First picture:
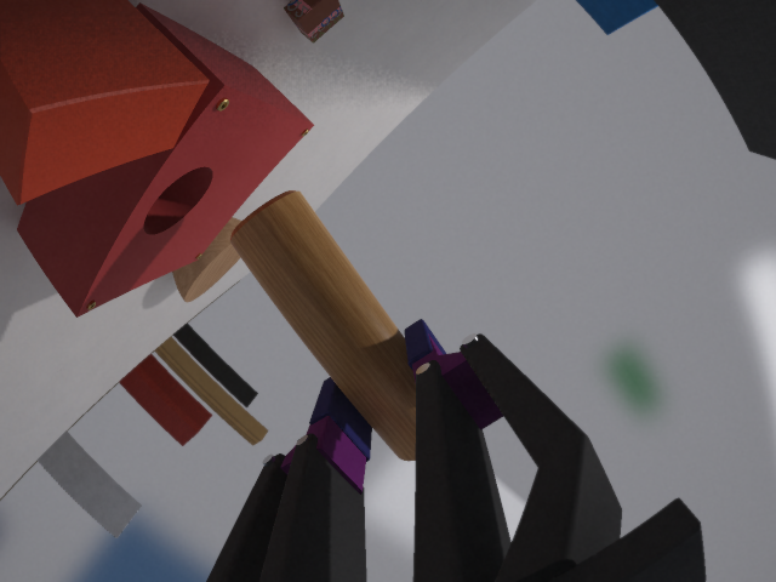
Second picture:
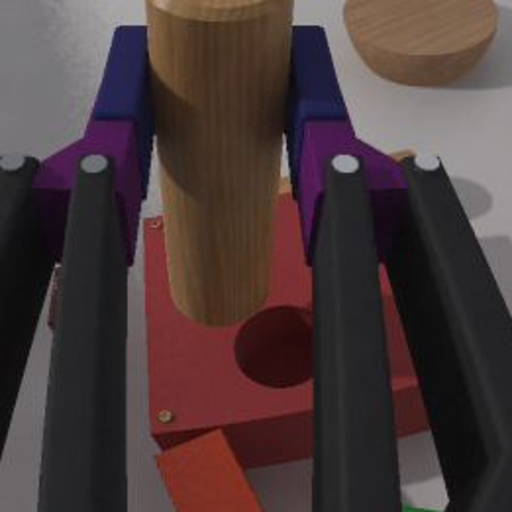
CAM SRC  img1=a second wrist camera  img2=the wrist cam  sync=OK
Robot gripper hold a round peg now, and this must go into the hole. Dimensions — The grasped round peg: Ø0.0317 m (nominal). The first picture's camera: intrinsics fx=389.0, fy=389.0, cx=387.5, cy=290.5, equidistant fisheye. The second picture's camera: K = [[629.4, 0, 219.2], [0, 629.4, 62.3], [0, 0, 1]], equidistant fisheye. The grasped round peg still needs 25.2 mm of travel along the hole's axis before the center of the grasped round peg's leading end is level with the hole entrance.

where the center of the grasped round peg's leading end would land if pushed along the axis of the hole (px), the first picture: (219,167)
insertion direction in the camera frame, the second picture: [0.15, 0.81, 0.56]
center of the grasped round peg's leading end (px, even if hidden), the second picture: (219,288)
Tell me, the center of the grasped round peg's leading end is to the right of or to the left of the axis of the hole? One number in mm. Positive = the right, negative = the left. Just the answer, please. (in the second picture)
-16.0
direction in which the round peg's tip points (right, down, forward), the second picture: [0.00, 0.82, 0.57]
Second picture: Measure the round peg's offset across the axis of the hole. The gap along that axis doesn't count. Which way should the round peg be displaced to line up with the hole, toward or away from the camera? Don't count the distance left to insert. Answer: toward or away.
toward
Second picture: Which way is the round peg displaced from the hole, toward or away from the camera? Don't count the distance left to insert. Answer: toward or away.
away
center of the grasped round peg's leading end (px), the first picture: (262,213)
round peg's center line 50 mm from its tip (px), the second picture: (219,181)
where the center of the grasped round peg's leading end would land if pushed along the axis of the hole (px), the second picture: (230,328)
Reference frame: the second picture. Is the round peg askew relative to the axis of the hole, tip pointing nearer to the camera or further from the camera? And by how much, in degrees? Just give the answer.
further, 2°
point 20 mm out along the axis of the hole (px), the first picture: (213,239)
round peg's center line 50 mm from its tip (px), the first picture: (341,322)
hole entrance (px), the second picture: (282,345)
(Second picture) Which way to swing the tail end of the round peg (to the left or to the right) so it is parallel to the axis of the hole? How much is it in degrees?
left, 9°
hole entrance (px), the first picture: (179,201)
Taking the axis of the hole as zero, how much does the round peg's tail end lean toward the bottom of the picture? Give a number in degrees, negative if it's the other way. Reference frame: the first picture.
8
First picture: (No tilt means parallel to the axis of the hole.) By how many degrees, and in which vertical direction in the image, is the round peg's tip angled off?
8° up
